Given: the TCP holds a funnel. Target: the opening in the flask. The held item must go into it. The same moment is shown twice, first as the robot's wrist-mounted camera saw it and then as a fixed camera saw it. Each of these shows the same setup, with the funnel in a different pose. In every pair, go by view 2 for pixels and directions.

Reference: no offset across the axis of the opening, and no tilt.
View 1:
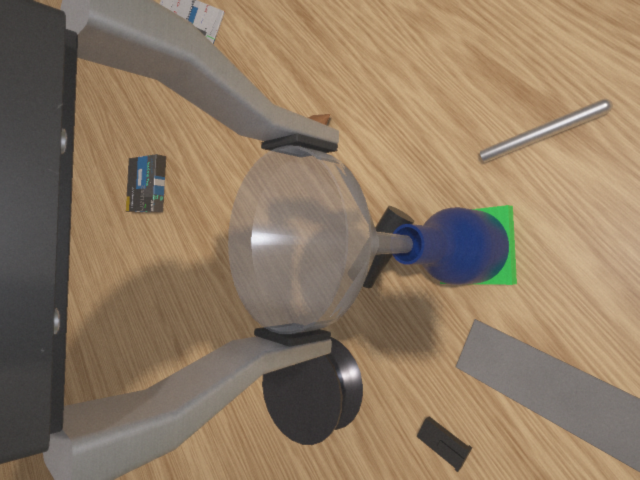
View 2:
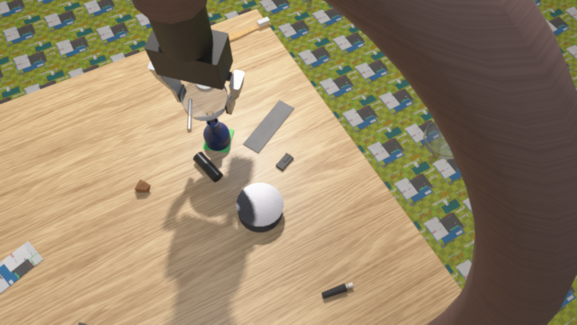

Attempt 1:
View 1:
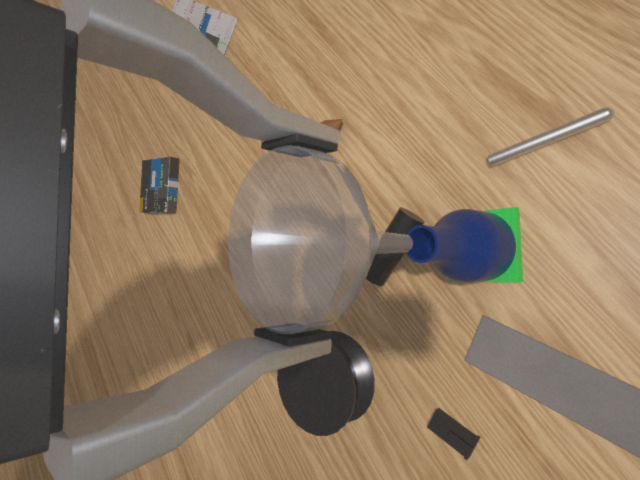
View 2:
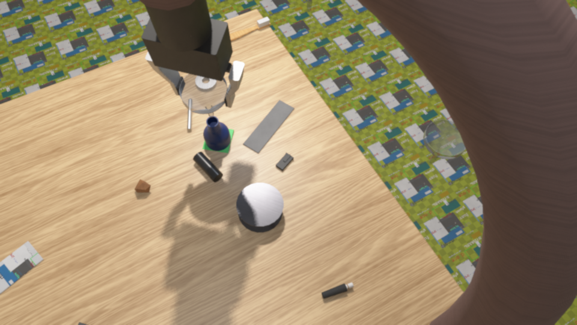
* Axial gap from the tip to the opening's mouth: 16 mm

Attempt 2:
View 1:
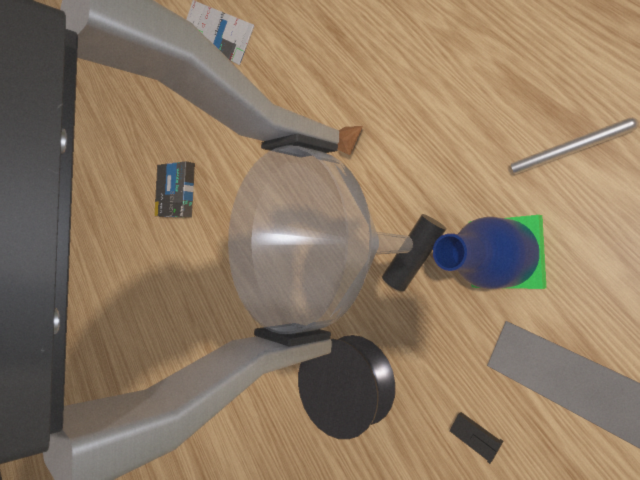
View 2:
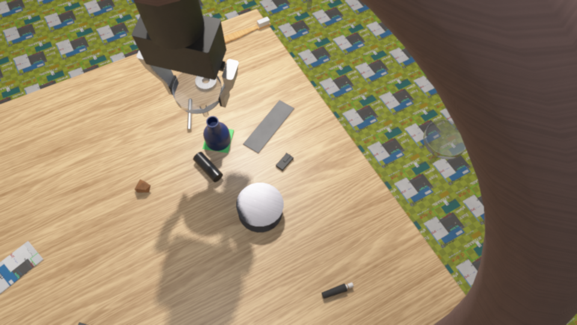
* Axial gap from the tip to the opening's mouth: 29 mm

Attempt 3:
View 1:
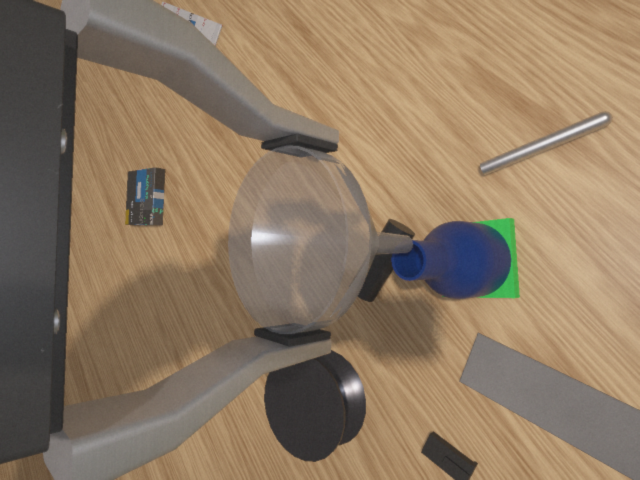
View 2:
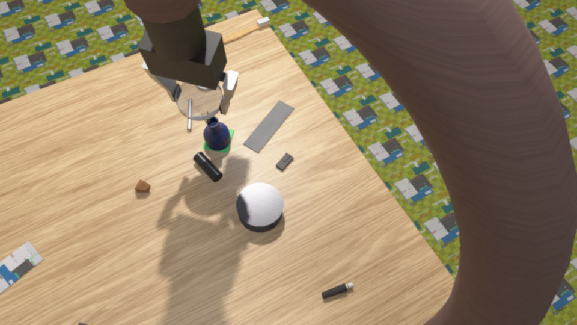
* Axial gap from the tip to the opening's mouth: 1 mm

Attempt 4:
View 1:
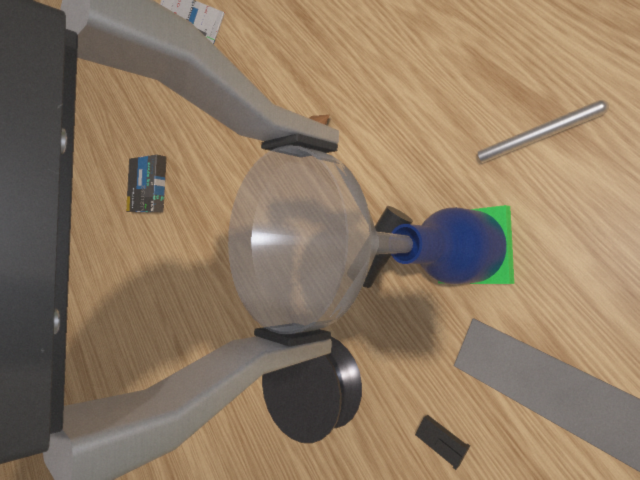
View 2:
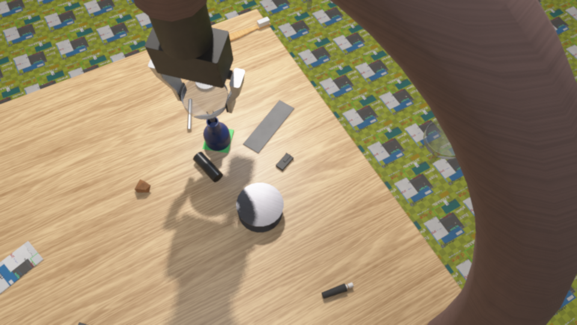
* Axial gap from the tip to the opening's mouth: 2 mm
